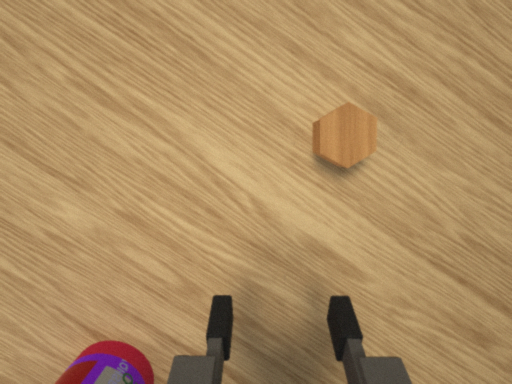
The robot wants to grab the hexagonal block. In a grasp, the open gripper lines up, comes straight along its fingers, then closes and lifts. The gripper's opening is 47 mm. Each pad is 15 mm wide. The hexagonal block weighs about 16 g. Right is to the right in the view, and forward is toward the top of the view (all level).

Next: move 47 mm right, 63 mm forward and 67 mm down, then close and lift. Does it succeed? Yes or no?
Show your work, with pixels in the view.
Open fingertips: [308, 169] and [376, 169]
Their height above the table: 9 mm
Way in: clear.
The fingers overlap it by 15 mm from their tips.
They only catch its edge, so the first finger pushes it aside.
Answer: No

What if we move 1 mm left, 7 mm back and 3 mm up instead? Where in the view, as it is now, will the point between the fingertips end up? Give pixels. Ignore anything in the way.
[278, 324]

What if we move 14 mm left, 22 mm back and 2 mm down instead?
[252, 344]

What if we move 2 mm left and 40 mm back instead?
[274, 379]

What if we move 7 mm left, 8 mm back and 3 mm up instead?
[267, 325]
